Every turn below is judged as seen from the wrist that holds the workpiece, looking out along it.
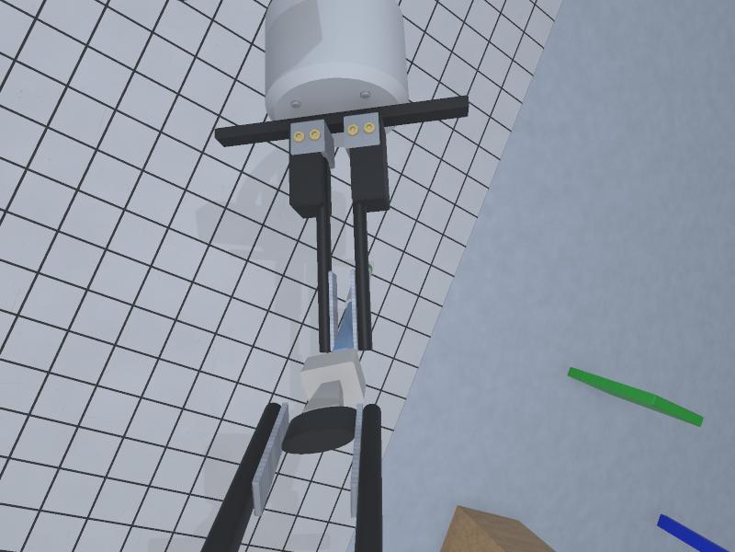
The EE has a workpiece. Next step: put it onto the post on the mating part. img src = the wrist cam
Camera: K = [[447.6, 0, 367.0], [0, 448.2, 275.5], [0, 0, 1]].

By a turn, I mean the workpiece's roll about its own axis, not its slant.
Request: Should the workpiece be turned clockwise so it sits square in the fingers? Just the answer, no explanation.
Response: Yes

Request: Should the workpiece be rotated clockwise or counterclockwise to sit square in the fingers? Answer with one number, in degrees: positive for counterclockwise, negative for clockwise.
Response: -13.8
